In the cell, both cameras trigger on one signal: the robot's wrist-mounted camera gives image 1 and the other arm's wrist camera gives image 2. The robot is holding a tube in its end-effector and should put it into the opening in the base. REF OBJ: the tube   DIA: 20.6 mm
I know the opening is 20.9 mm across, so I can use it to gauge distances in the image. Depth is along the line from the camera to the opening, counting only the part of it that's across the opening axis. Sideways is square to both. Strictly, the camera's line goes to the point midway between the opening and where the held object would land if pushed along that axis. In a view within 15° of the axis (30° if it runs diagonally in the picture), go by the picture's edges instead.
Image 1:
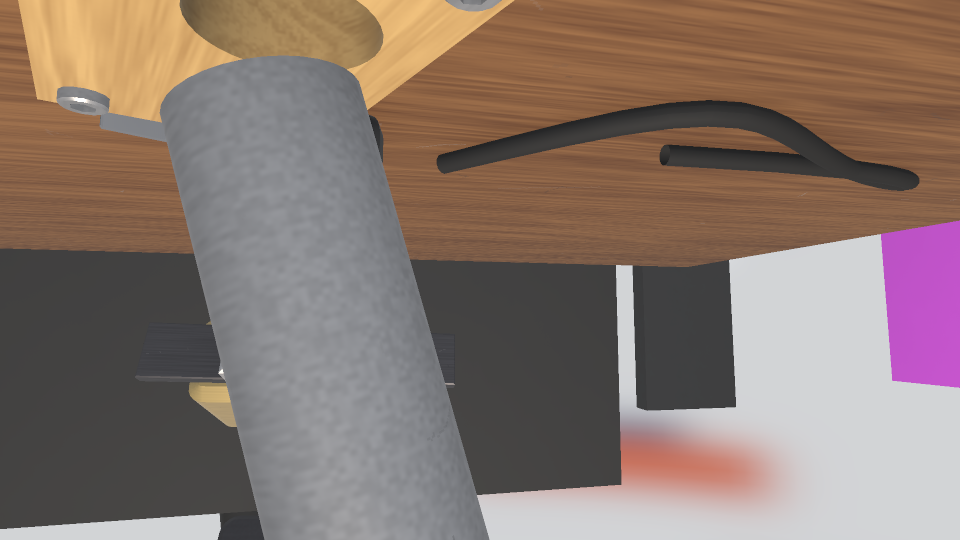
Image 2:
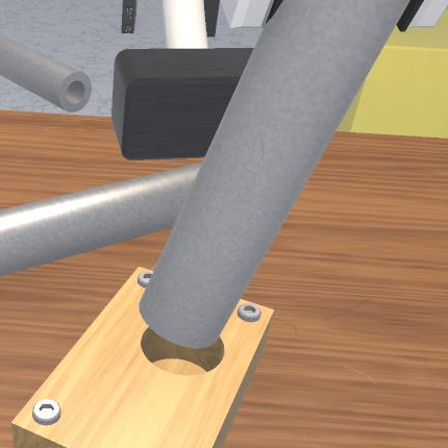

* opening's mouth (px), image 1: (287, 29)
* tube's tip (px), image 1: (267, 107)
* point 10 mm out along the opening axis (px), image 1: (283, 116)
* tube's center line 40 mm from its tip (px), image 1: (364, 472)
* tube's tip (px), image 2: (179, 318)
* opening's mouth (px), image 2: (182, 345)
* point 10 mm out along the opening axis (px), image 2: (187, 314)
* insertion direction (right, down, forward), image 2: [-0.04, 0.80, 0.60]
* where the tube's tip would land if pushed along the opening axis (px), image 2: (175, 345)
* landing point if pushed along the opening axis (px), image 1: (270, 29)
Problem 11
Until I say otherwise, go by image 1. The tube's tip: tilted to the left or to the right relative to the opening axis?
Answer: left
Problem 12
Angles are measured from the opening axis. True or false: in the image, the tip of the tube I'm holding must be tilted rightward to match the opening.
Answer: True
